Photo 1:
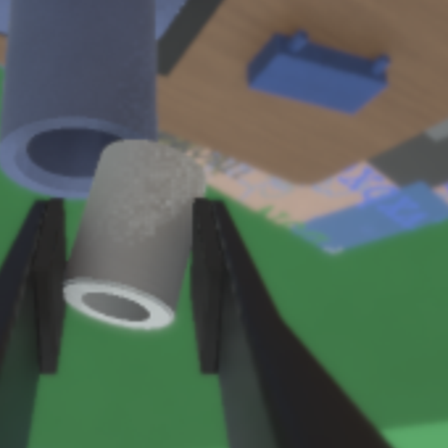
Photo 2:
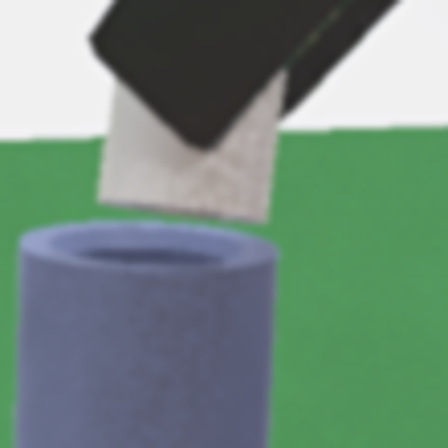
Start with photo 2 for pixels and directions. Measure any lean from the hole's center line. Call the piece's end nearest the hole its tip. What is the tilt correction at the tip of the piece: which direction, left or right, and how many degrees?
Right, 5.0°
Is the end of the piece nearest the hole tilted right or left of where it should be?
left
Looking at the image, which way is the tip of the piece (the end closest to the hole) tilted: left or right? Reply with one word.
left
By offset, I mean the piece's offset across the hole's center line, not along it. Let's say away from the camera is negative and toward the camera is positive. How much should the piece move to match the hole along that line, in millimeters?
-14 mm
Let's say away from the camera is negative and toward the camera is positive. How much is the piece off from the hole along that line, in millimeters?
+14 mm
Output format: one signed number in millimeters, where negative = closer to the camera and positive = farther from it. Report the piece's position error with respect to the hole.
-14
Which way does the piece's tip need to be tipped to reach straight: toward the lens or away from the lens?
Away from the lens, by 13.4°.
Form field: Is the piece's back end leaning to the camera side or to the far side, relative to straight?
The back end leans 13.4° to the far side.
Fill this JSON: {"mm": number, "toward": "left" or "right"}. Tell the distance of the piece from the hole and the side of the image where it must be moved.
{"mm": 3, "toward": "left"}
